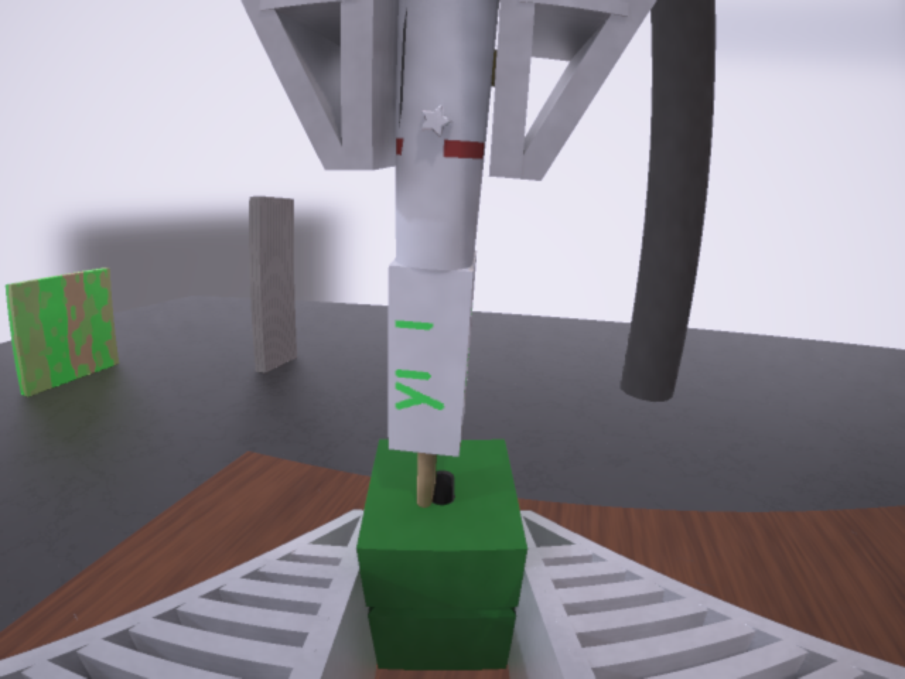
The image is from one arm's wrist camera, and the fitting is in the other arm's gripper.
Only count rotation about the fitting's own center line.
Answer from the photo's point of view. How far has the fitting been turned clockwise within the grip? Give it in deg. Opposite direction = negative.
0

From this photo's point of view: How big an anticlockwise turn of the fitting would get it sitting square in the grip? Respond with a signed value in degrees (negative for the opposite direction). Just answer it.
0

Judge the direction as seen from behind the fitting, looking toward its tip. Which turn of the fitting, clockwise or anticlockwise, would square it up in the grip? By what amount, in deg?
0°
